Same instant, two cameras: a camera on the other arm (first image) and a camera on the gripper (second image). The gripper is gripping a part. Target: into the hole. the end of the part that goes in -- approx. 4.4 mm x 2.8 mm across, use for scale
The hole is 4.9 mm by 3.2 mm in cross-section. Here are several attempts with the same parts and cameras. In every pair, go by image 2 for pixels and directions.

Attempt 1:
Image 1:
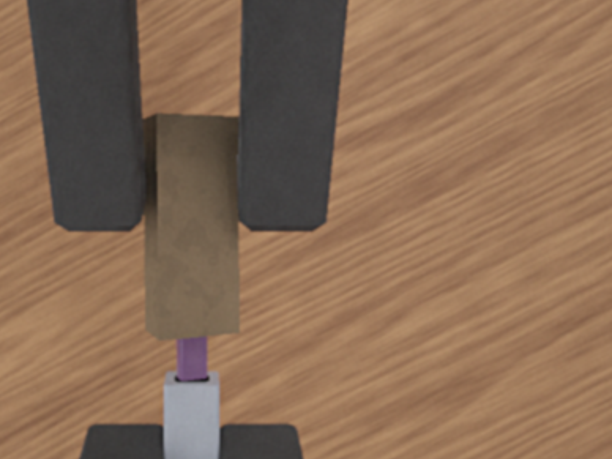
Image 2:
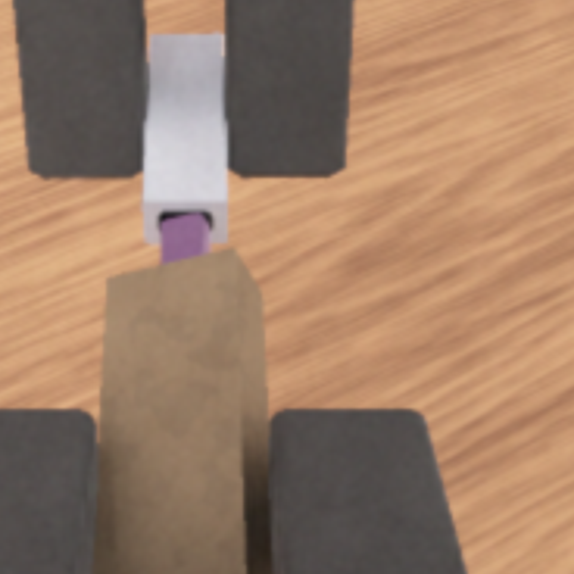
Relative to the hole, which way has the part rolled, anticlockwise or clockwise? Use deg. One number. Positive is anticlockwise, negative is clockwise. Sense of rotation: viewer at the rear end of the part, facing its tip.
+21
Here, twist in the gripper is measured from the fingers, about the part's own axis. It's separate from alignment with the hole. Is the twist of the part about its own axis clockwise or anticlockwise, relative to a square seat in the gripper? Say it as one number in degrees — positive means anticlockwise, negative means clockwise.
+21
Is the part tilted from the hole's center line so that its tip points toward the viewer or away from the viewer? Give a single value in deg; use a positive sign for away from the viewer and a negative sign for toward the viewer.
-1
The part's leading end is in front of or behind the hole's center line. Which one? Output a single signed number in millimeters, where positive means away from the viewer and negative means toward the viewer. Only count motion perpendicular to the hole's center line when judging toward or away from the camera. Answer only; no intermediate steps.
0.0
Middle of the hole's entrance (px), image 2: (185, 222)
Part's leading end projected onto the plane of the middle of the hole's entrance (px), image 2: (185, 223)

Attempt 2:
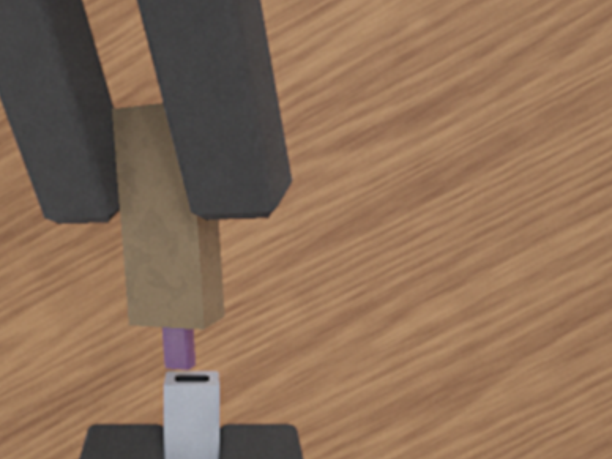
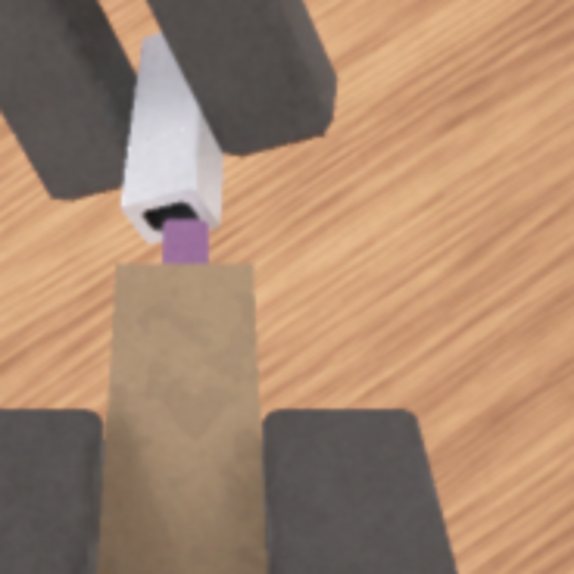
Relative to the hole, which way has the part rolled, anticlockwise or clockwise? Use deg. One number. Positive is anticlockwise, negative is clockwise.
-24
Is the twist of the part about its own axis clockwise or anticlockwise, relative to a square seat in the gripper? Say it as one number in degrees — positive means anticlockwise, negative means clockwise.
0
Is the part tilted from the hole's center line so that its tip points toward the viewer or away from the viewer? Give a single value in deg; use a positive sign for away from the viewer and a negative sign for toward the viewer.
+2
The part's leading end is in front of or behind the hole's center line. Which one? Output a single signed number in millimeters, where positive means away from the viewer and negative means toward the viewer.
-0.7
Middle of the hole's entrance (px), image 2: (170, 216)
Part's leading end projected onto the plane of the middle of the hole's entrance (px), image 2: (187, 213)

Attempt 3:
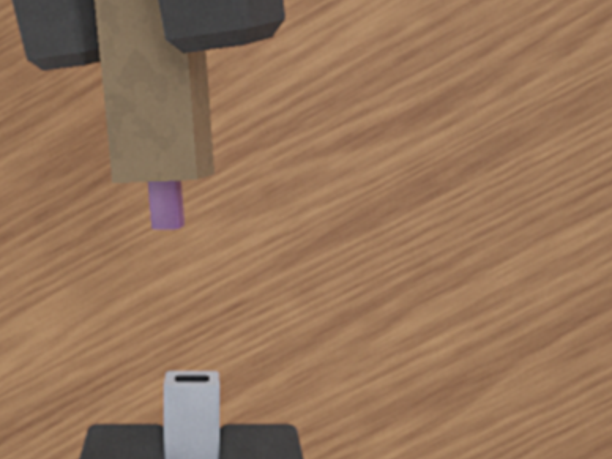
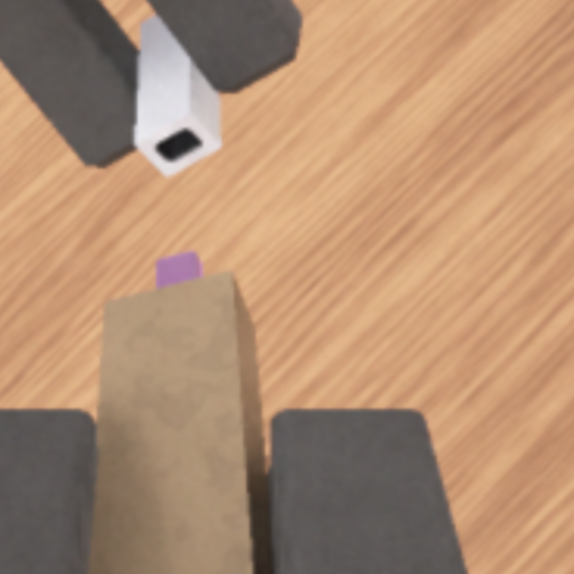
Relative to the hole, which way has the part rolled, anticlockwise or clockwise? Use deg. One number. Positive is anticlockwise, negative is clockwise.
-19
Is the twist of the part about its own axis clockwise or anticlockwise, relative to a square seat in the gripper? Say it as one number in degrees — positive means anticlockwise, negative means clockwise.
+17
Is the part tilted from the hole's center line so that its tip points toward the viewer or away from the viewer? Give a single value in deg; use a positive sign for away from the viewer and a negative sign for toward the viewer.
+6
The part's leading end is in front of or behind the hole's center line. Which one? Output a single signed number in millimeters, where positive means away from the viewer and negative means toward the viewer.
-5.2
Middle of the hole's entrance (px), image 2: (178, 145)
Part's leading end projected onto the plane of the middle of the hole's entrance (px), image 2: (179, 111)

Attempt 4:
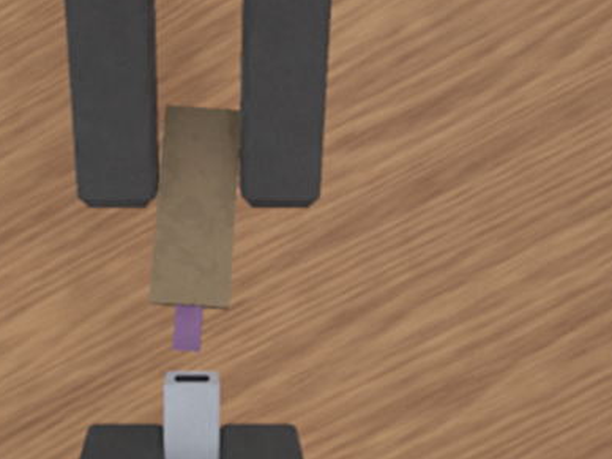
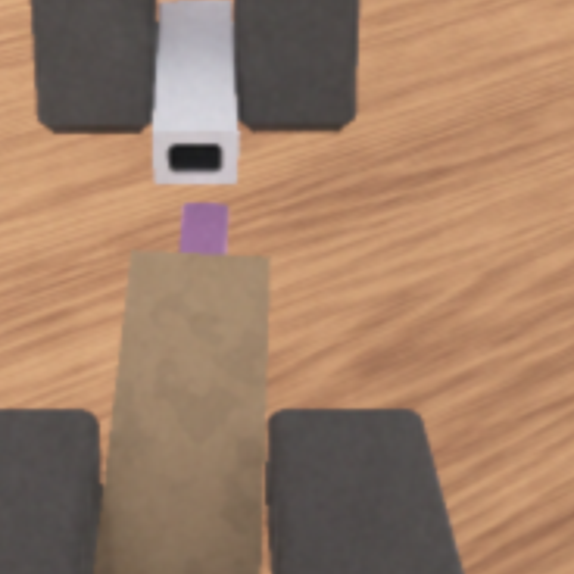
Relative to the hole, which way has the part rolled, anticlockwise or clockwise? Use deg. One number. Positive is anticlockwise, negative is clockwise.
0
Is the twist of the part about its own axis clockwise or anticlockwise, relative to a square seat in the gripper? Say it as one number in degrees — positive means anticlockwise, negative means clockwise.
+1
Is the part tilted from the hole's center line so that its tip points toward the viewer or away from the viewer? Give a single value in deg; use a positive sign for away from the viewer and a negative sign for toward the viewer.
-16
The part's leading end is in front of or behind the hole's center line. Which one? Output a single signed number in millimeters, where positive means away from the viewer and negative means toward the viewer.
+3.8
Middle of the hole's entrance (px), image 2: (195, 158)
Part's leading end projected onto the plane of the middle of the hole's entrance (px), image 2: (205, 188)

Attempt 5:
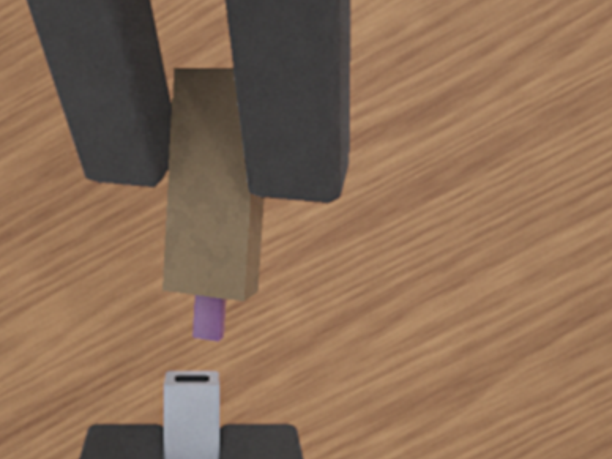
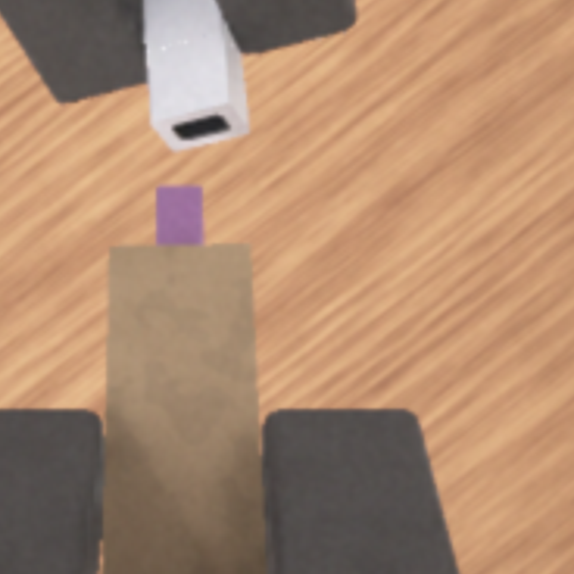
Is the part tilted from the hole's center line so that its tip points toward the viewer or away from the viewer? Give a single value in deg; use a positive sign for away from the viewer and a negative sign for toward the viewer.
0
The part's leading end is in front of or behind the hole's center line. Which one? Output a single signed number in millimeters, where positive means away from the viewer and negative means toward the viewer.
+0.1
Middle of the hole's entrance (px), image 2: (201, 127)
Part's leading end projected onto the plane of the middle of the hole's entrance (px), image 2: (174, 130)
